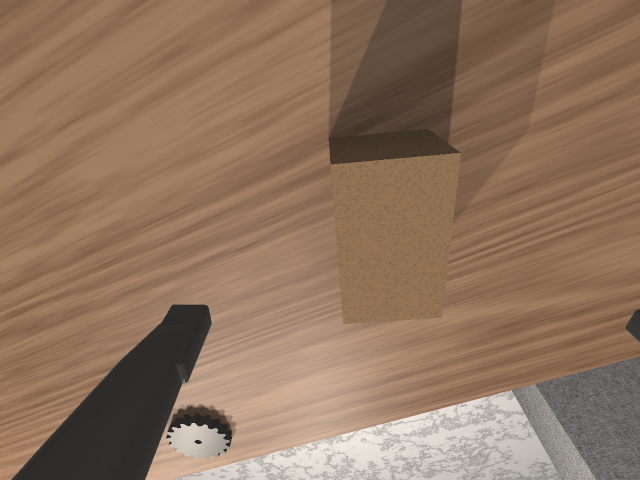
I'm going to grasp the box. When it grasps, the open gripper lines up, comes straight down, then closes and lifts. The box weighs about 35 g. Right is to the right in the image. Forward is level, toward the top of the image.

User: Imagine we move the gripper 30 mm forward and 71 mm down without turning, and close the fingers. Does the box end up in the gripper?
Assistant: No
